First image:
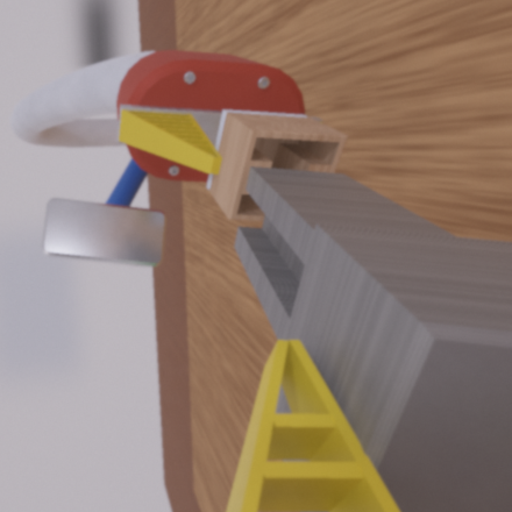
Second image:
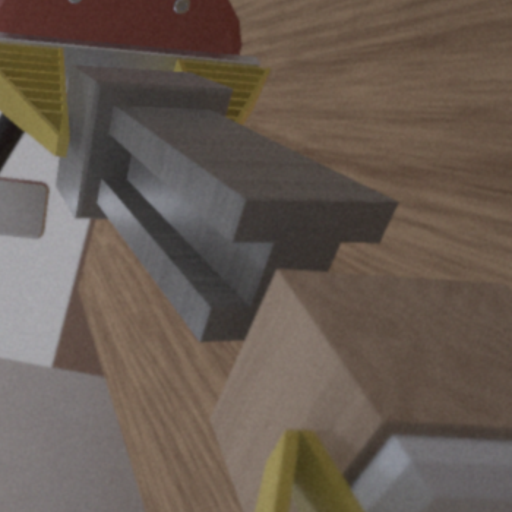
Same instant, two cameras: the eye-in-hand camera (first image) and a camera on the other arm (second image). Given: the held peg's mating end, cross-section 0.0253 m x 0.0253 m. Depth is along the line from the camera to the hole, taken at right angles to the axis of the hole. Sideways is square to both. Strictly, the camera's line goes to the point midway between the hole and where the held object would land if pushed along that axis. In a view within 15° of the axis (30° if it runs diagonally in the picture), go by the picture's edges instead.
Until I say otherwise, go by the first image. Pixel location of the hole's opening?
(286,180)
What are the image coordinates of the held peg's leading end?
(286,212)
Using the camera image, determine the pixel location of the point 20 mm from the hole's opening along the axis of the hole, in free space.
(319,207)
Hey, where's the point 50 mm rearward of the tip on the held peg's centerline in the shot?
(373,305)
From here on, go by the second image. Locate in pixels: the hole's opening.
(339,356)
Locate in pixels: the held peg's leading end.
(294,275)
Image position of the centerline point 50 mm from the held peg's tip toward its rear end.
(166,169)
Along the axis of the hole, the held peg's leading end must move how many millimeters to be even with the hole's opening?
11.7 mm
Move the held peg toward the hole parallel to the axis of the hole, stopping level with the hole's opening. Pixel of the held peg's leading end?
(331,326)
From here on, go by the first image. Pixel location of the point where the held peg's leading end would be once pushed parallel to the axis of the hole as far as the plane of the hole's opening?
(270,195)
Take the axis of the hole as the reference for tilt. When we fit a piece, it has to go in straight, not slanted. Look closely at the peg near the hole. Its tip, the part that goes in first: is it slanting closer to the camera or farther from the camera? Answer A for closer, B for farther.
B
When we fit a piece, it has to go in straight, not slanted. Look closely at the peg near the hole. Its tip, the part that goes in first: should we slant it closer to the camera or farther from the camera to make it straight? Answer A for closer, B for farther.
A
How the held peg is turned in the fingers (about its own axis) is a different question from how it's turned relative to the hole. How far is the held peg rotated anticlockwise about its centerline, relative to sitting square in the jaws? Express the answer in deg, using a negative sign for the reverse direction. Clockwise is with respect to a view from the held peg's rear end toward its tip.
0
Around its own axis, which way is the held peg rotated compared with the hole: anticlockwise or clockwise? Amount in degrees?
Anticlockwise, 1 deg
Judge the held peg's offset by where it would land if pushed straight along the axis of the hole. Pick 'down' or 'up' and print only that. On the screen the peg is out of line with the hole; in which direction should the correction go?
up
